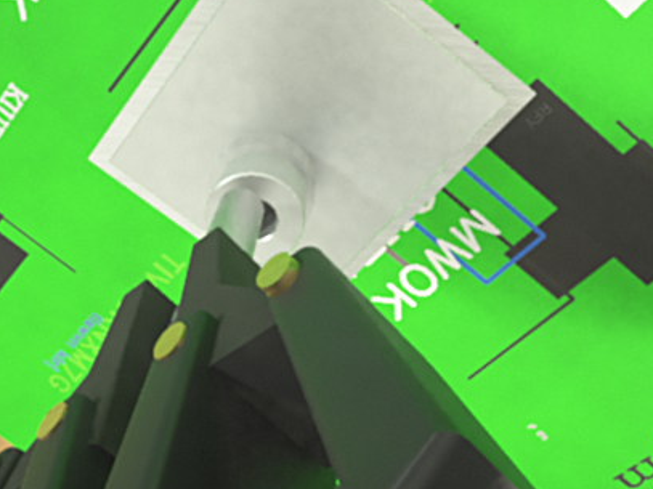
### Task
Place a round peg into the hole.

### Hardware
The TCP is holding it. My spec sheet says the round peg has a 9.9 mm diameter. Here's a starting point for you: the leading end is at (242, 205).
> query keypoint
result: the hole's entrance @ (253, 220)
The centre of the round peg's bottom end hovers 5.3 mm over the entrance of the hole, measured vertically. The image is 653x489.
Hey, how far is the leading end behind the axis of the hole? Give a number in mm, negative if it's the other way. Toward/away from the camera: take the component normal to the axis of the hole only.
-5
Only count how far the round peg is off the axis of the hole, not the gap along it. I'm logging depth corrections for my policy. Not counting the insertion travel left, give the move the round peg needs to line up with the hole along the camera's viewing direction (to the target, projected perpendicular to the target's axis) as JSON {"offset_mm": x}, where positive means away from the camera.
{"offset_mm": 5}
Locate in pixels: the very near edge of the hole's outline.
(259, 199)
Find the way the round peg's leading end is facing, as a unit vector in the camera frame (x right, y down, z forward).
[0.12, -0.32, 0.94]
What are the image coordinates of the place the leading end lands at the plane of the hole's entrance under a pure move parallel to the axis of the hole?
(245, 195)
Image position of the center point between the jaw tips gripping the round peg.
(211, 300)
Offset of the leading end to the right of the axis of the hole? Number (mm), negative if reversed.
-3
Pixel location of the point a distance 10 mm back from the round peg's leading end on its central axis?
(235, 227)
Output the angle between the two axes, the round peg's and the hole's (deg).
0°
